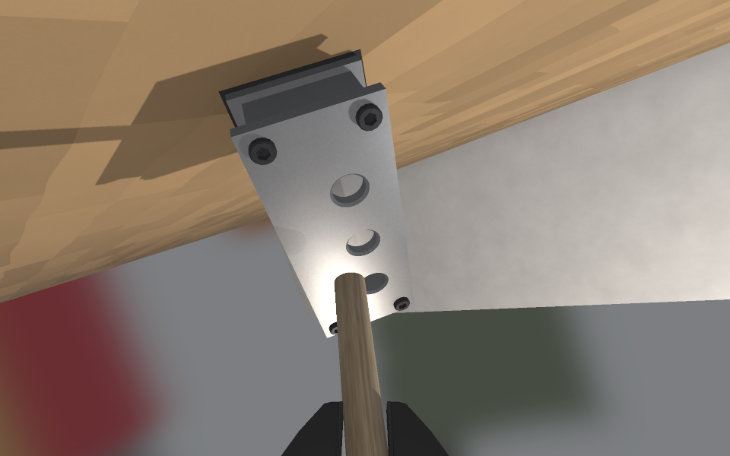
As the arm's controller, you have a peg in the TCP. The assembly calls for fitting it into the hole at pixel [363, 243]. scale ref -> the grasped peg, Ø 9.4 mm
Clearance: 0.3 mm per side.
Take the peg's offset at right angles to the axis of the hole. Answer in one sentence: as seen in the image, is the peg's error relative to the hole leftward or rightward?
Its error is leftward.
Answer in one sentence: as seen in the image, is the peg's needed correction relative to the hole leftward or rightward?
Its needed correction is rightward.
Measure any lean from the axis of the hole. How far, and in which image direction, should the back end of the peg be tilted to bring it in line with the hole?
12° to the right
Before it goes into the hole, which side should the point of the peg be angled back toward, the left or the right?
It should be angled back toward the left.
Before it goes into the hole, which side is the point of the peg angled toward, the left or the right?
It's angled toward the right.
